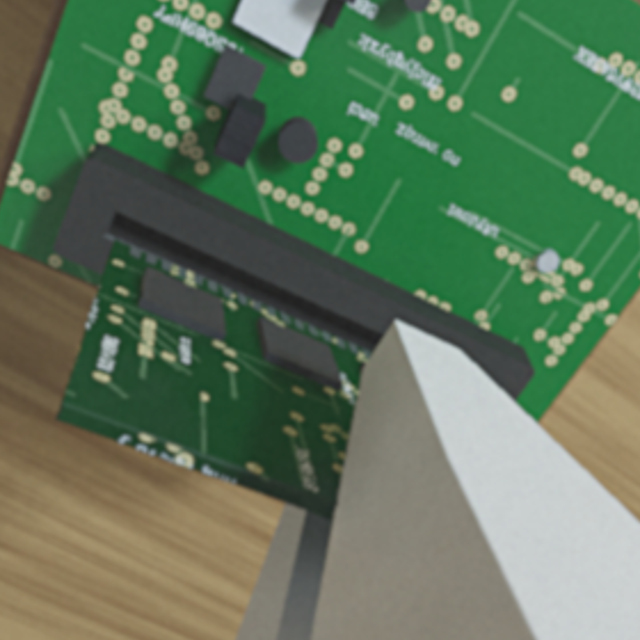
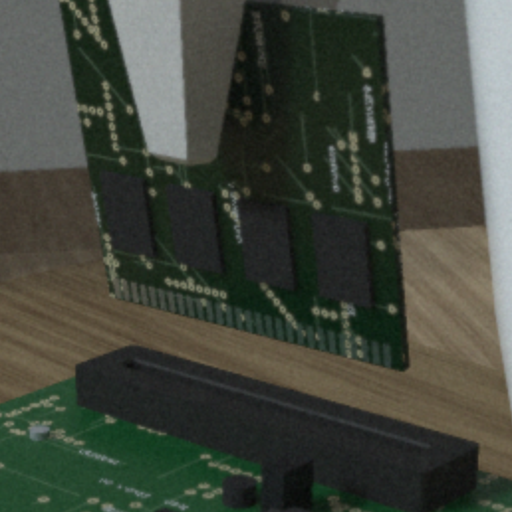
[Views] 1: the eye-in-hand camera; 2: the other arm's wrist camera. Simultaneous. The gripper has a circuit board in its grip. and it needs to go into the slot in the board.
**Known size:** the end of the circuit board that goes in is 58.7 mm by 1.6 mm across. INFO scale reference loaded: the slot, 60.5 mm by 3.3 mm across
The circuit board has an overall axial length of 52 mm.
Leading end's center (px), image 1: [326, 338]
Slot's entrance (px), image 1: [310, 315]
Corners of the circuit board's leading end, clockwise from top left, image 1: [122, 241], [504, 410], [498, 420], [117, 253]
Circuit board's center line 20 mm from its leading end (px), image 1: [349, 395]
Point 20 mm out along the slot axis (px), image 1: [315, 385]
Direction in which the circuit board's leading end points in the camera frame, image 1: [-0.17, -0.45, 0.88]
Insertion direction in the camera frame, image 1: [-0.08, -0.59, 0.81]
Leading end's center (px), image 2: [250, 331]
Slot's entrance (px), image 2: [264, 402]
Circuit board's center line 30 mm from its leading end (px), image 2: [227, 147]
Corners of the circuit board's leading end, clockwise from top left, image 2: [114, 299], [120, 295], [405, 367], [398, 371]
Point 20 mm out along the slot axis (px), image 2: [265, 281]
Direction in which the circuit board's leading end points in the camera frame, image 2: [0.14, 0.83, 0.54]
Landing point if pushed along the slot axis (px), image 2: [250, 408]
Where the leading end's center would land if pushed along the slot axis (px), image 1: [322, 296]

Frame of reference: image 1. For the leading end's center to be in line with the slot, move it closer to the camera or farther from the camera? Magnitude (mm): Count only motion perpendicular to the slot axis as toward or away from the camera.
Farther, 2.8 mm

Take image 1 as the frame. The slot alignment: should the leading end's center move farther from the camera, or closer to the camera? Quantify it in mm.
Farther, 2.8 mm

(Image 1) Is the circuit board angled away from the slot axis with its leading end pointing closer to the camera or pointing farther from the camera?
Farther

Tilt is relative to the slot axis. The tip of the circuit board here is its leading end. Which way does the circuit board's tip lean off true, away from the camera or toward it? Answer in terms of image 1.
Away

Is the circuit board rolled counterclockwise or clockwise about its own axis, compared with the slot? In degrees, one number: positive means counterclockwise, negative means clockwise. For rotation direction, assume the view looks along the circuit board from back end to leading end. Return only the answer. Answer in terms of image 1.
0

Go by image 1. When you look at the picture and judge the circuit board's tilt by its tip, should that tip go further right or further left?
The tip should go further right.

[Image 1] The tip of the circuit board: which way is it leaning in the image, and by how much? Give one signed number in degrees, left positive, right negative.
6°

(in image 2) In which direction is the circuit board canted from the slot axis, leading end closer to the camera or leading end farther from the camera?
Farther

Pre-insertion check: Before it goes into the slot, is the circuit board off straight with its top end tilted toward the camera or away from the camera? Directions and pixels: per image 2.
Its top end is tilted 8° toward the camera.
